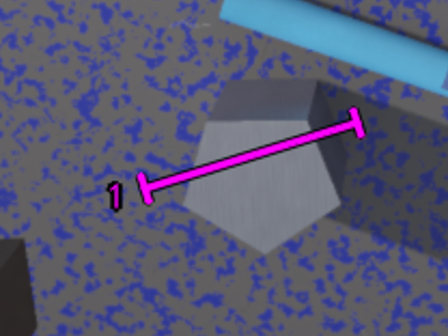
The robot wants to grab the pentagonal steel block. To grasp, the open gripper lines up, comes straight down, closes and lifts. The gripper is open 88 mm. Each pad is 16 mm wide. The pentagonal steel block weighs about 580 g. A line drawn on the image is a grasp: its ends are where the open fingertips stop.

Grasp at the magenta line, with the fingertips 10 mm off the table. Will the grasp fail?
No
